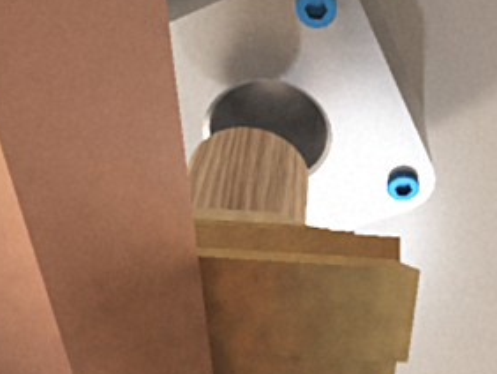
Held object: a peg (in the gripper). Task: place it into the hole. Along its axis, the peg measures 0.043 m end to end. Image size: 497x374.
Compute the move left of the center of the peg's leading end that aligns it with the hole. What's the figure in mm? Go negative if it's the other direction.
-2
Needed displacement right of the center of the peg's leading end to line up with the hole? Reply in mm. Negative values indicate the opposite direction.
2
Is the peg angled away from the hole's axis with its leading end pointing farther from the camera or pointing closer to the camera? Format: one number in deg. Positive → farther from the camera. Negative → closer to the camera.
2
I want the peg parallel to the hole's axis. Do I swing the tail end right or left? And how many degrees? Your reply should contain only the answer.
Right, 1 degree
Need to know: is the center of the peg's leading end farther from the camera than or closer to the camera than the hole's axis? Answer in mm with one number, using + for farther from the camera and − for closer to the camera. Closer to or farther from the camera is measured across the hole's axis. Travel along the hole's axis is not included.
-2
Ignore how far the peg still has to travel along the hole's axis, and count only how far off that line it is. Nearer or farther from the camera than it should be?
nearer
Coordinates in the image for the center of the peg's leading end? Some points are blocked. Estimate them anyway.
(250, 171)
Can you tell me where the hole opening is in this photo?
(268, 136)
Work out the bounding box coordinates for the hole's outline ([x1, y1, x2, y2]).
[208, 83, 327, 183]
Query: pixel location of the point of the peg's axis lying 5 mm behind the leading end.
(246, 193)
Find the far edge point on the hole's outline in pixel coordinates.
(261, 182)
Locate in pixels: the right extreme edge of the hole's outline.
(326, 146)
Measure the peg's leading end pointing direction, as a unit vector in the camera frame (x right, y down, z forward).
[-0.04, -0.62, 0.78]
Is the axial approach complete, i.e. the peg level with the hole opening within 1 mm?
No
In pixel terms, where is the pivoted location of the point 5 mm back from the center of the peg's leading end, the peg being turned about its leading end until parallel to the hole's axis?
(246, 194)
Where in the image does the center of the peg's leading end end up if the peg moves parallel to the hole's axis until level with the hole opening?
(258, 122)
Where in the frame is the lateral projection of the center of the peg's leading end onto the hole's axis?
(261, 186)
